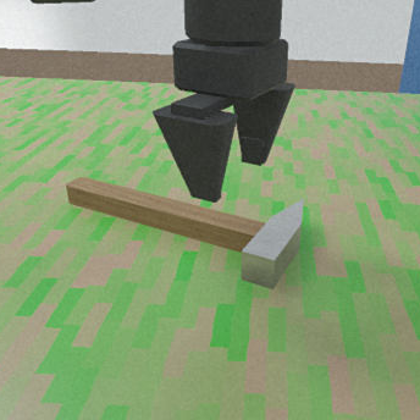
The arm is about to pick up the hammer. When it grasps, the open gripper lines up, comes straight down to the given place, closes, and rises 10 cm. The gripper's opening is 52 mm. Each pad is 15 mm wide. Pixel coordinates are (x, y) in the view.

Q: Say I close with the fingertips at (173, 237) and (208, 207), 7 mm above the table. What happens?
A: It's held firmly, and lifts cleanly.
